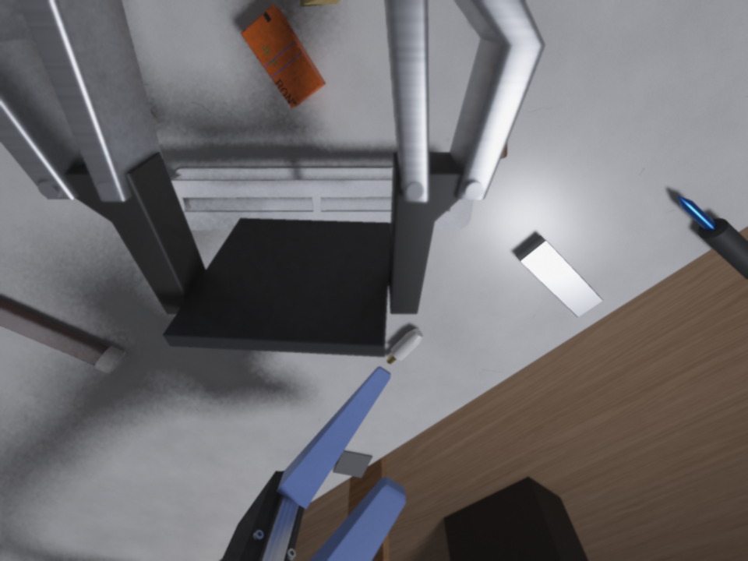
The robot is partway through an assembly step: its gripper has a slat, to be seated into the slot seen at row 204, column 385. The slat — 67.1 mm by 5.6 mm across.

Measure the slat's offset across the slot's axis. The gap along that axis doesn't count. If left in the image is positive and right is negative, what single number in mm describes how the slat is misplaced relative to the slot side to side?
+31.8 mm
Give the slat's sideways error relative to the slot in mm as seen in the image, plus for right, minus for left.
-31.8 mm
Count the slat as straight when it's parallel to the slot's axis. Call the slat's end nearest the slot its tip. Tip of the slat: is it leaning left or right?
Right.
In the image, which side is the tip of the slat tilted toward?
Right
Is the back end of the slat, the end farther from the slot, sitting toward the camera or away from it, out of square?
Away from it
